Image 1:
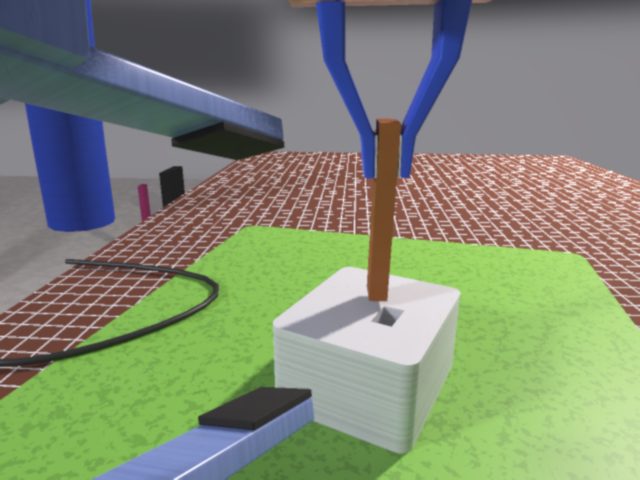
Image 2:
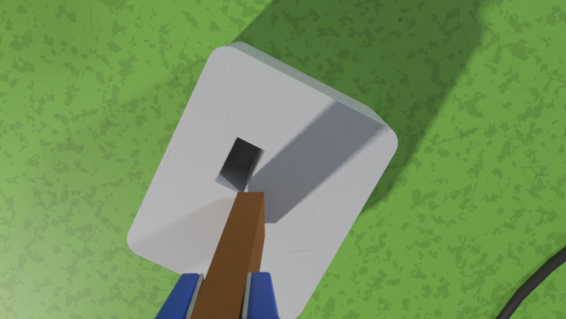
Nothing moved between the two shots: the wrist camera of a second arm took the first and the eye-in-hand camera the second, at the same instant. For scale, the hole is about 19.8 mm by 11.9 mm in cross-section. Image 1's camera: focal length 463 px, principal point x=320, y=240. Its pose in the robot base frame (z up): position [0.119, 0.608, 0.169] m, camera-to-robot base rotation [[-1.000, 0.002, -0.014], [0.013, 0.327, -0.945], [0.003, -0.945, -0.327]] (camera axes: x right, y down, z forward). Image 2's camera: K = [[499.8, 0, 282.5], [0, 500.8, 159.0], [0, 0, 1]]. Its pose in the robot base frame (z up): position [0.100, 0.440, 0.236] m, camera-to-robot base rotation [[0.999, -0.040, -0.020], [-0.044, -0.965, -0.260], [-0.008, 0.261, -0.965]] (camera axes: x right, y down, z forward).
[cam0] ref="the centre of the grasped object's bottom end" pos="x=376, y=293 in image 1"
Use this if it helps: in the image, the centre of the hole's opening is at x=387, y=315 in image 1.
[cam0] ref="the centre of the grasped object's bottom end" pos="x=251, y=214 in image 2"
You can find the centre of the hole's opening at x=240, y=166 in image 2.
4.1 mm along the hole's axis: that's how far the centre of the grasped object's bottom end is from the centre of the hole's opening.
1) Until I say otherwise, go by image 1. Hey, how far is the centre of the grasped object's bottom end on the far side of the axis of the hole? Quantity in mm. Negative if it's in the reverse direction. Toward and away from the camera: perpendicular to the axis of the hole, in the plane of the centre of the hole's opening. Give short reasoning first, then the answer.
Image 1: tip at x=376, y=293, hole at x=387, y=315
Image 2: tip at x=251, y=214, hole at x=240, y=166
Let g be the gap along the axis, d the offset away from image 1's camera, and s the offset to the right in image 1
s ≈ -6.6 mm
In image 1 it looks 11.9 mm out along the axis: 0.88 g + 0.47 d + 0.01 s = 11.9
In image 2 it looks 16.3 mm out along the axis: 0.29 g + 0.94 d + 0.2 s = 16.3
Solving: g = 4.3 mm, d = 17.4 mm
Final answer: 17.4
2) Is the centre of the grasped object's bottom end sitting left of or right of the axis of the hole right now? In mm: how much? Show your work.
Tip at x=376, y=293, hole at x=387, y=315
Gap along the axis ≈ 4.1 mm
Pushed straight in, it lands at x=376, y=300
Its miss has a component of 11.9 px left
Scale that way ≈ 1.82 px/mm
Offset = 11.9 / 1.82 = 6.5 mm
Final answer: left, 6.5 mm
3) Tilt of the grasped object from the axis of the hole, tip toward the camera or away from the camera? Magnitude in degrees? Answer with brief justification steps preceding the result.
If it were straight, the grasped object would be seen about 65° from end-on
It's seen about 63° from end-on
Its back end leans 65 - 63 = 2° toward the camera, so its tip points away from the camera
Final answer: away, 2°
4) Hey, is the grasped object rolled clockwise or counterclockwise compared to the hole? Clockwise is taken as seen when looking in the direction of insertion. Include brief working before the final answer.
Across its tip, its midline runs from x=367, y=293 to x=385, y=293
Matched to the hole, that would run from x=368, y=291 to x=385, y=295
So it's rolled about 28° counterclockwise
Final answer: counterclockwise
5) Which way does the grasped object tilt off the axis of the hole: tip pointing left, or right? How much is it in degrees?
left, 1°
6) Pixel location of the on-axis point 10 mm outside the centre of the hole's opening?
x=388, y=298
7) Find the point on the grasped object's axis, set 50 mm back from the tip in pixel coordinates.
x=382, y=210
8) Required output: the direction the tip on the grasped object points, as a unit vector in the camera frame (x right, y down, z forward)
[-0.02, 0.93, 0.36]
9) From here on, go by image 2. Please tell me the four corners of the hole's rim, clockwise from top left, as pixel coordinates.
x=237, y=137, x=265, y=150, x=242, y=194, x=215, y=181
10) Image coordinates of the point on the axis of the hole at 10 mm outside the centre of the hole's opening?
x=237, y=173
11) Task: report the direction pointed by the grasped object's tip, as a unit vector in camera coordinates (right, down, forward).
[0.02, -0.23, 0.97]
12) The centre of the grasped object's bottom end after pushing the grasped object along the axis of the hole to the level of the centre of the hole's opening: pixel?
x=252, y=210
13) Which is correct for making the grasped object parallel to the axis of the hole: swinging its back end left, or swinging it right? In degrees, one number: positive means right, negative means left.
1
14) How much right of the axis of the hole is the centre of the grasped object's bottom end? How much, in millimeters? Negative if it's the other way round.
8.9
